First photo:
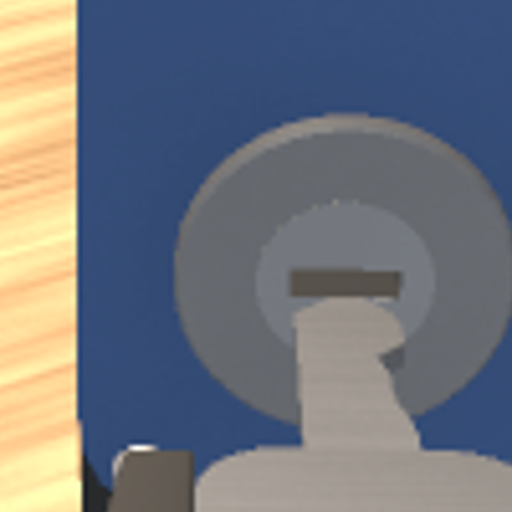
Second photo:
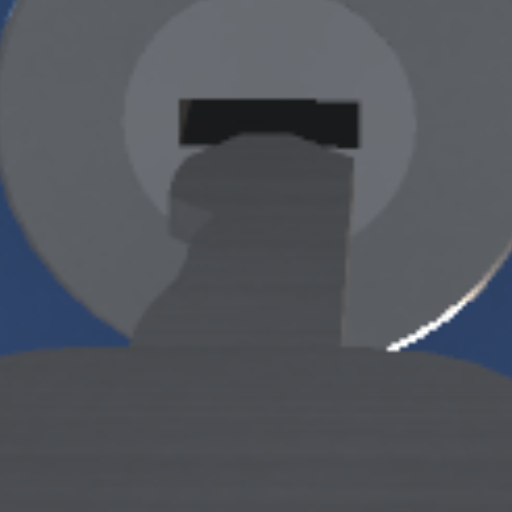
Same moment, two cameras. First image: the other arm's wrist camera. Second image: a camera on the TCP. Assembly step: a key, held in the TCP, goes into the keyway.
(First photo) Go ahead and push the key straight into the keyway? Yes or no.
Yes. It's lined up and straight, so slide it straight in.
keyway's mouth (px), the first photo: (345, 283)
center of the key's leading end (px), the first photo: (346, 308)
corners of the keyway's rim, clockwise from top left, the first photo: (290, 268), (401, 270), (400, 298), (289, 296)
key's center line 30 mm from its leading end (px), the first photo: (367, 502)
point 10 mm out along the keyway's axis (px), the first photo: (351, 340)
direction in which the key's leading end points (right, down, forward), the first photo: [0.06, -0.40, 0.91]
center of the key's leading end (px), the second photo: (267, 154)
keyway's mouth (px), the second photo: (269, 123)
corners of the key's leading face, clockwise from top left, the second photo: (240, 134), (293, 135), (293, 174), (241, 174)
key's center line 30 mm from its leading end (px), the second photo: (223, 437)
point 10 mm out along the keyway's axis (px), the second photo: (258, 198)
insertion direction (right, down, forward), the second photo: [0.01, -0.27, 0.96]
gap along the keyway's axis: 4.4 mm
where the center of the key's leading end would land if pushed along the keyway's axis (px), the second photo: (272, 122)
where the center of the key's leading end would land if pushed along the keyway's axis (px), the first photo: (343, 284)

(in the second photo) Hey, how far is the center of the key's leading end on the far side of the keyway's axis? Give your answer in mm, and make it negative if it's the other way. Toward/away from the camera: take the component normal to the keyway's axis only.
-0.1
